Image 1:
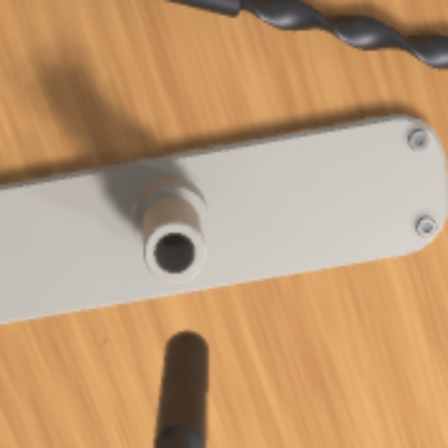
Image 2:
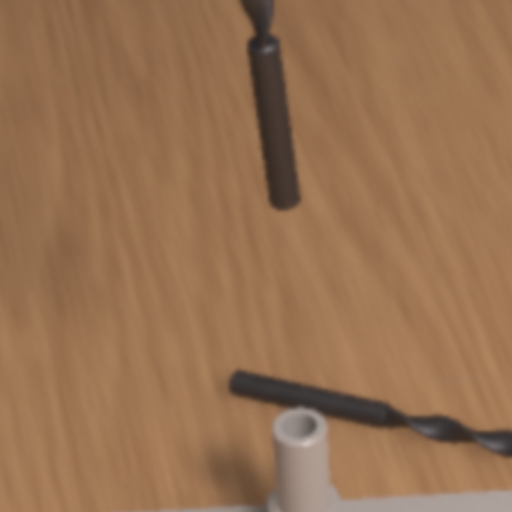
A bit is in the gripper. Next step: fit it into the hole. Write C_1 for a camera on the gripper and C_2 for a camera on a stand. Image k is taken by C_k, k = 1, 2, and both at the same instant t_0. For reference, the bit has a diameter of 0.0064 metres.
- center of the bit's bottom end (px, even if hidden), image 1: (187, 350)
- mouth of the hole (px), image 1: (174, 253)
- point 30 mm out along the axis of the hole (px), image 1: (180, 297)
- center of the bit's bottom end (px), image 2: (285, 202)
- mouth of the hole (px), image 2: (299, 425)
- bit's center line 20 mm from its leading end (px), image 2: (273, 120)
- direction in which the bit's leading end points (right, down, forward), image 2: [0.13, 0.76, 0.64]
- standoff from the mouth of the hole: 59.7 mm
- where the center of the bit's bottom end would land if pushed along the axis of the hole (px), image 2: (299, 424)
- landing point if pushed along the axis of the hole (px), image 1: (174, 251)
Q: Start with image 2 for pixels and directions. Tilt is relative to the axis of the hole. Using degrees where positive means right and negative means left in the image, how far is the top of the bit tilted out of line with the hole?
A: -3°
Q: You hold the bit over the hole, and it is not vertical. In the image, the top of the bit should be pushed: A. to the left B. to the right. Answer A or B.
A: B
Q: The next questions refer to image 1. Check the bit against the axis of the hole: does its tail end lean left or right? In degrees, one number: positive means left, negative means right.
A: 4
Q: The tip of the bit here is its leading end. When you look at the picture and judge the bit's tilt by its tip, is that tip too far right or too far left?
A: The tip is too far right.
